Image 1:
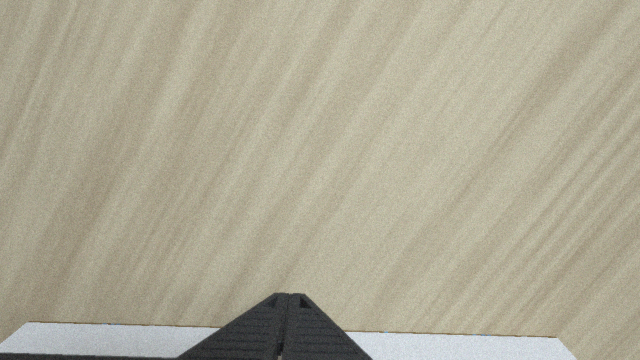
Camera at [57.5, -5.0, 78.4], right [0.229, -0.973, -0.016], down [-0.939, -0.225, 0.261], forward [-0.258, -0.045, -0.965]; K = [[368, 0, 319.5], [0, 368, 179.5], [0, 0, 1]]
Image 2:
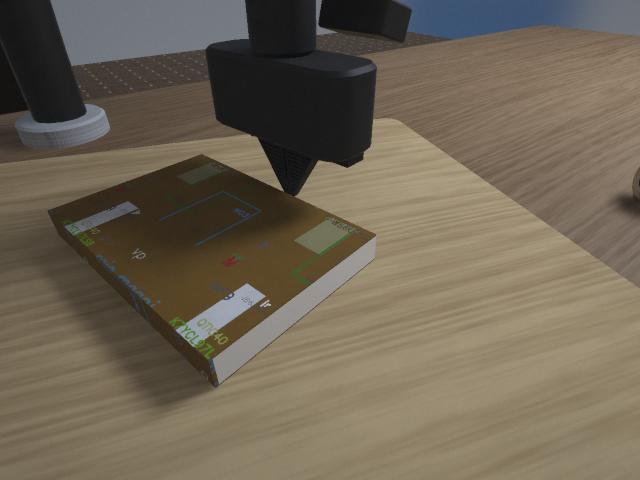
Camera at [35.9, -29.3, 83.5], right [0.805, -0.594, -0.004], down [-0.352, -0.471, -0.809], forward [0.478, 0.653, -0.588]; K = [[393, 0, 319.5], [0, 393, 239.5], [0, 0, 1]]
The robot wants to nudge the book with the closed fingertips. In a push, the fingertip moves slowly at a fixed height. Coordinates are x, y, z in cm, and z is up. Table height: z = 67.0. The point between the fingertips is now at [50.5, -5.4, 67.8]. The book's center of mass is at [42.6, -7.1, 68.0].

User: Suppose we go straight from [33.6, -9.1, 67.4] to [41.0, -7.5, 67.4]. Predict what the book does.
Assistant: It slides along with almost no turn.
